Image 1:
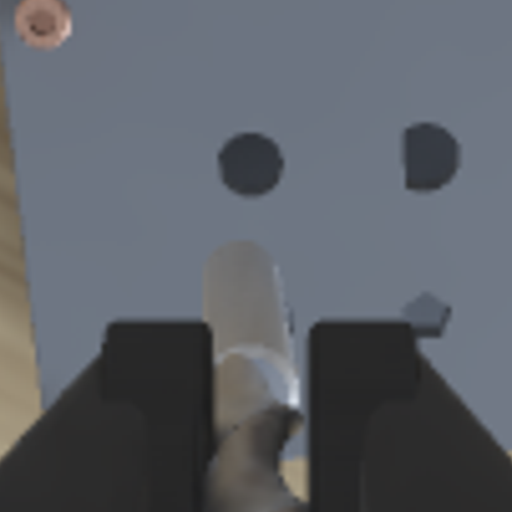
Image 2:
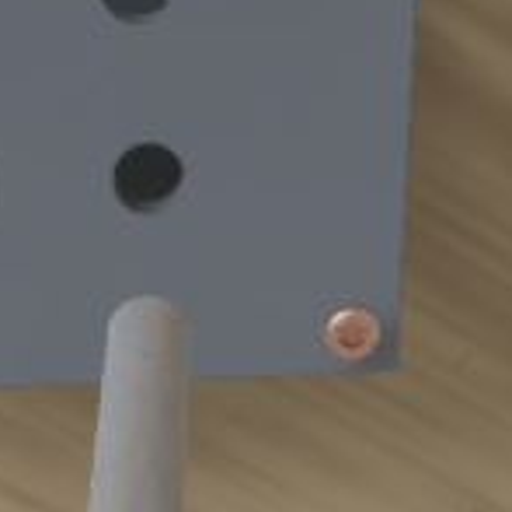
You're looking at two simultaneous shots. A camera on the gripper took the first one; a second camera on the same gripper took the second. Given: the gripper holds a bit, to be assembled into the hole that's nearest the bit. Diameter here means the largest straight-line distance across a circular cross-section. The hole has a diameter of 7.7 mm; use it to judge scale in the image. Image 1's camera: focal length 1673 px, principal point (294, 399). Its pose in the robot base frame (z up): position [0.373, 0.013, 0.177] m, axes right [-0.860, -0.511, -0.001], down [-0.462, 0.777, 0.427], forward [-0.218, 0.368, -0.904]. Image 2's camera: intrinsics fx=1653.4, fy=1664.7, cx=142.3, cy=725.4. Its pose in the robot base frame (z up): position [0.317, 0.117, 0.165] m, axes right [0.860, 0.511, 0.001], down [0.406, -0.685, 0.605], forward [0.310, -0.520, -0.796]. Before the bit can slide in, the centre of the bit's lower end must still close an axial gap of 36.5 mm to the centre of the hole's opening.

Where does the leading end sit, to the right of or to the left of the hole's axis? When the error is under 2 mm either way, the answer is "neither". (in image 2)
neither
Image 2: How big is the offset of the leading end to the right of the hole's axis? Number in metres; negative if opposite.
0.0000
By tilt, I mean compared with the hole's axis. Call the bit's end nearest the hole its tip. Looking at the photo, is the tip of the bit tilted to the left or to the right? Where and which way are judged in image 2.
To the right.
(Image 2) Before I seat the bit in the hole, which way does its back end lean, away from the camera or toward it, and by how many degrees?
Away from the camera, by 8 degrees.
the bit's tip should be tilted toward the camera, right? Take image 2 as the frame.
no
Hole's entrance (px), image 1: (250, 165)
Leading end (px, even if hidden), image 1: (240, 276)
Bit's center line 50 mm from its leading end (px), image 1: (254, 445)
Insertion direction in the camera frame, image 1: [0.00, -0.43, 0.90]
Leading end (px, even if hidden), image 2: (150, 329)
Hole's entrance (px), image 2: (148, 179)
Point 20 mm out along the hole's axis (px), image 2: (149, 251)
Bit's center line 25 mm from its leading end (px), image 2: (135, 505)
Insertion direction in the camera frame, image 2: [0.00, -0.61, 0.80]
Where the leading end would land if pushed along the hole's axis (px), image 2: (148, 184)
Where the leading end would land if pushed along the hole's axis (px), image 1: (250, 160)
